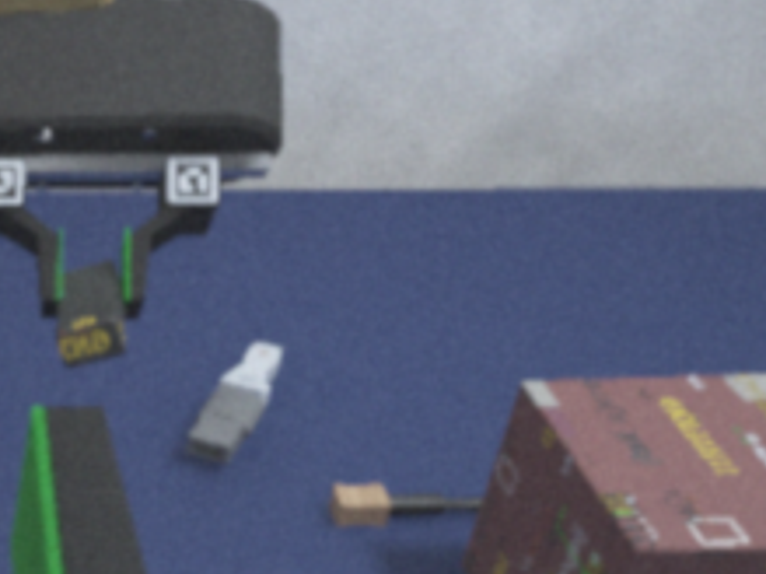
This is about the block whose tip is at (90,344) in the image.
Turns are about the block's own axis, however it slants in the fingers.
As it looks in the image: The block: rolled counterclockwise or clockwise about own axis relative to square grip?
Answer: Counterclockwise

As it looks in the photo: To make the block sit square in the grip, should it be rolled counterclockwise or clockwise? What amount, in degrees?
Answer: 18° clockwise

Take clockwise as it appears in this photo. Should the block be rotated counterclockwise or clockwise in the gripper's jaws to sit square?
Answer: Clockwise

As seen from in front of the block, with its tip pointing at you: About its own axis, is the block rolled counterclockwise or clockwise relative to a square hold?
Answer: Counterclockwise

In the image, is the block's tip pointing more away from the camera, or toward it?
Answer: Toward
